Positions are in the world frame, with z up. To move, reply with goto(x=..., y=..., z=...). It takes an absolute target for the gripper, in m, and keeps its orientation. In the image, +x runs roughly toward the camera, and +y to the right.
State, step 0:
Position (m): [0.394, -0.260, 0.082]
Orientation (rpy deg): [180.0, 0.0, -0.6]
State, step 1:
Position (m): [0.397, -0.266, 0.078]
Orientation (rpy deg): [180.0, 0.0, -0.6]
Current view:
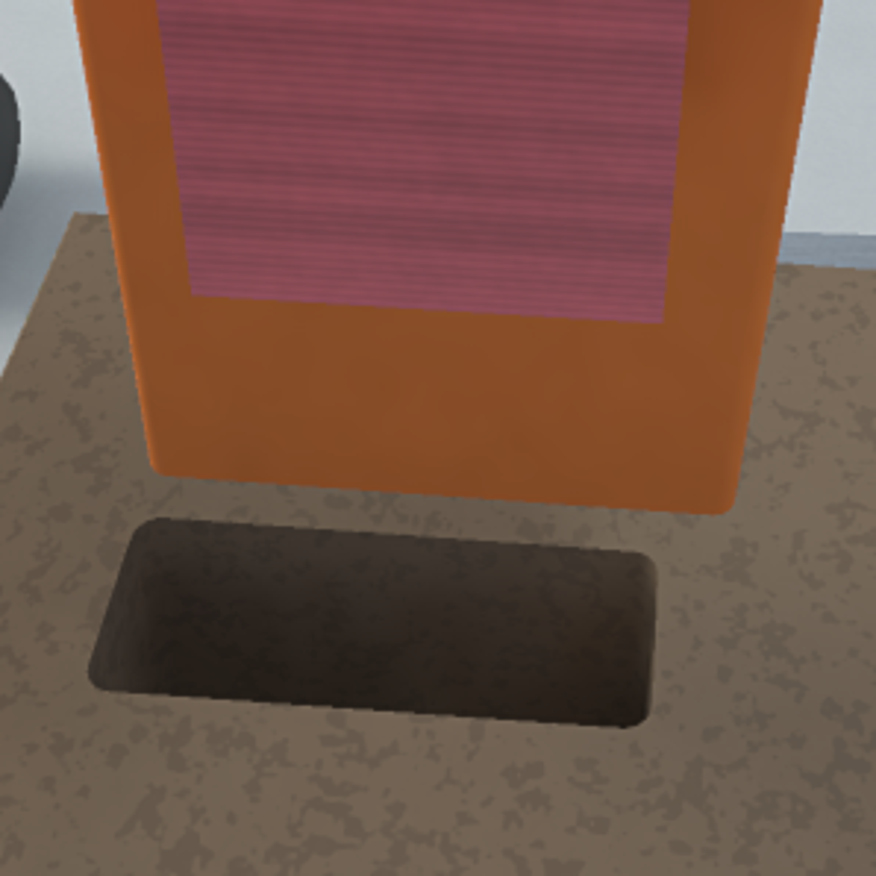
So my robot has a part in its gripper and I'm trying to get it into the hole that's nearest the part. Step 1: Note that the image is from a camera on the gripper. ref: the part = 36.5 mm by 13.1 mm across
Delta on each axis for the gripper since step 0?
[0.003, -0.006, -0.004]
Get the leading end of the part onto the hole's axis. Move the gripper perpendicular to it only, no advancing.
goto(x=0.400, y=-0.271, z=0.078)
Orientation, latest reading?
[180.0, 0.0, -0.6]
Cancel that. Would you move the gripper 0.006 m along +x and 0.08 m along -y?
goto(x=0.403, y=-0.346, z=0.078)
